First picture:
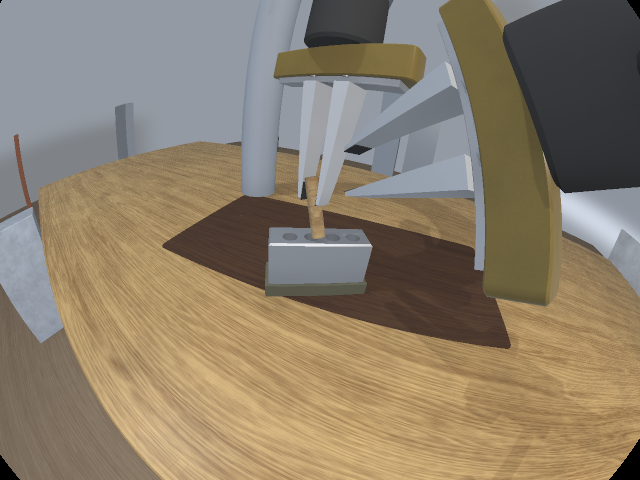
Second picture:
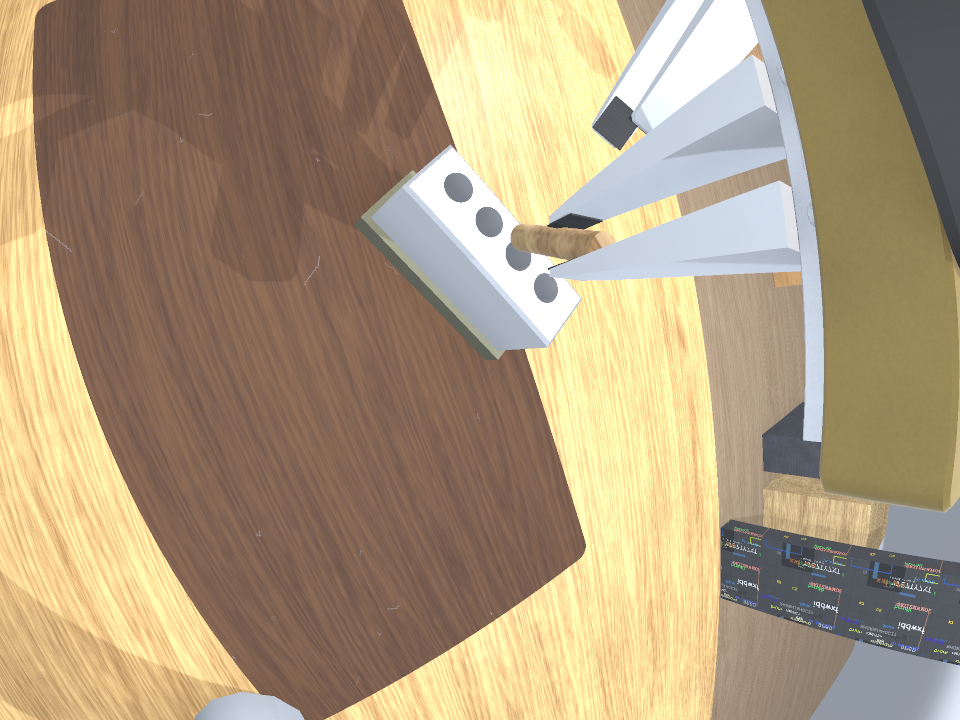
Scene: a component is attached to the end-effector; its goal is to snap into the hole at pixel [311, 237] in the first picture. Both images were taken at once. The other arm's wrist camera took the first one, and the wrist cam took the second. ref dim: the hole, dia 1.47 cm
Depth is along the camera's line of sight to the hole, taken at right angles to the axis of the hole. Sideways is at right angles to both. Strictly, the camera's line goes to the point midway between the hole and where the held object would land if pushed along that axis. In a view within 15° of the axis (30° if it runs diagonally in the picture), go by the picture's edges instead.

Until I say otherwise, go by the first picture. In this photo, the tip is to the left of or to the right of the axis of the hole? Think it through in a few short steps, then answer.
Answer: Tip at (318, 236), hole at (311, 237)
Gap along the axis ≈ 3.9 mm
Pushed straight in, it lands at (318, 240)
Its miss has a component of 6.7 px to the right
Scale that way ≈ 1.03 px/mm
Offset = 6.7 / 1.03 = 6.5 mm
=> Right
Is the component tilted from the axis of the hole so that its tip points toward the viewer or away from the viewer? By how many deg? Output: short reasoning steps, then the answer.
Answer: If it were straight, the component would be seen about 60° from end-on
It's seen about 73° from end-on
Its rear end leans 73 - 60 = 13° away from the viewer, so its tip points toward the viewer
=> 13 degrees toward
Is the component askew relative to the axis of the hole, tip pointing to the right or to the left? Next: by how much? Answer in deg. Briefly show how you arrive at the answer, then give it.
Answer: Tip at (318, 236)
50 mm back along its center line: (312, 184)
If it were straight, that would be at (324, 186)
The difference has a component of 12.6 px to the left
At about 1.13 px/mm, that's 12.6 / 1.13 = 11.2 mm
Its rear end leans asin(11.2 / 50) = 13° that way, so its tip points to the right
=> 13 degrees right
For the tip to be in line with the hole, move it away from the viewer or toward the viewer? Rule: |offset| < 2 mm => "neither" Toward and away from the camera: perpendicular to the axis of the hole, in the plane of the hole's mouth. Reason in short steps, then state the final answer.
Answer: The first picture: tip at (318, 236), hole at (311, 237)
The second picture: tip at (522, 237), hole at (518, 255)
Let g be the gap along the axis, d the offset away from the first picture's camera, and s the offset to the right in the first picture
s ≈ 6.5 mm
In the first picture it looks 1.0 mm out along the axis: 0.87 g + 0.5 d - 0.01 s = 1.0
In the second picture it looks 4.6 mm out along the axis: 0.6 g - 0.78 d - 0.19 s = 4.6
Solving: g = 3.8 mm, d = -4.5 mm
=> Away
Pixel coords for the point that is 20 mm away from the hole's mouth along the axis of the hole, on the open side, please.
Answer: (313, 218)
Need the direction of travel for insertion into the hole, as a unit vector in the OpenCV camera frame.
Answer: [-0.10, 0.88, 0.47]
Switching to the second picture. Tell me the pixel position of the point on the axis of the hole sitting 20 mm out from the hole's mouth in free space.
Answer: (544, 246)
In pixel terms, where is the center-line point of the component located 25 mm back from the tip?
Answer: (553, 241)
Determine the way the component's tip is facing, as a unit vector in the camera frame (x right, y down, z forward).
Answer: [-0.46, -0.29, 0.84]
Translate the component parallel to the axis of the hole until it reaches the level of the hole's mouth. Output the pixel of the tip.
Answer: (517, 239)
